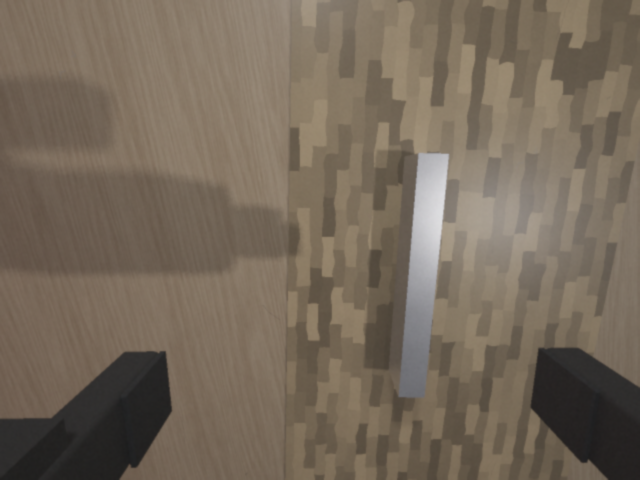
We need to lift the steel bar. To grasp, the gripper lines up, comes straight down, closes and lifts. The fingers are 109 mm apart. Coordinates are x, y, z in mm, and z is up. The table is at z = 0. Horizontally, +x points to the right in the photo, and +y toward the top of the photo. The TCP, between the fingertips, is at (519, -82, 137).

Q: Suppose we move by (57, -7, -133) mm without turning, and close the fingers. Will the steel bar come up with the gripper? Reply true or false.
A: true

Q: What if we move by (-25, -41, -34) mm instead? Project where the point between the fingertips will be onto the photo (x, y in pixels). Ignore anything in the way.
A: (282, 415)

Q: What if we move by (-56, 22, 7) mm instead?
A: (144, 320)

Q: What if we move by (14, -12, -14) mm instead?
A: (386, 385)
